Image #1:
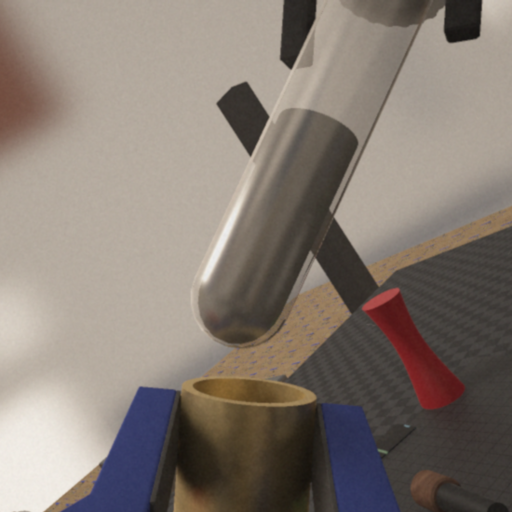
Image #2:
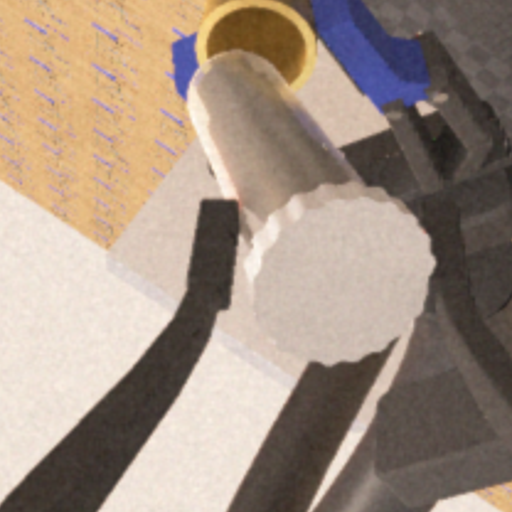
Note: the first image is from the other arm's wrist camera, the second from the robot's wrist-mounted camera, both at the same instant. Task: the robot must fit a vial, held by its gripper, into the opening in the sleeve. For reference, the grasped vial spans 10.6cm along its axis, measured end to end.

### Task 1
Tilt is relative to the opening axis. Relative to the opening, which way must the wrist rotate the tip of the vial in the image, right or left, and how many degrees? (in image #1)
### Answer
Right, 21 degrees
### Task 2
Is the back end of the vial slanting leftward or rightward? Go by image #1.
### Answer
It slants rightward.
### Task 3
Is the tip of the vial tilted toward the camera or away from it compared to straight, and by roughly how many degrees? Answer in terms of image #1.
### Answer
Toward the camera, 6°
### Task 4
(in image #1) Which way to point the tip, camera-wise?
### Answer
Away from the camera.
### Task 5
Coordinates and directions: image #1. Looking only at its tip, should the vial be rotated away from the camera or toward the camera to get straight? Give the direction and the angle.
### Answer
Away from the camera, 6°
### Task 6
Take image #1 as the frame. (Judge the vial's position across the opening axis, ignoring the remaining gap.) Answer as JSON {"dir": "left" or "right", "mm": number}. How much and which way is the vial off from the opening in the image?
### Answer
{"dir": "left", "mm": 8}
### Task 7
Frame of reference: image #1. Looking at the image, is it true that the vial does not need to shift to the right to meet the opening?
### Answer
No
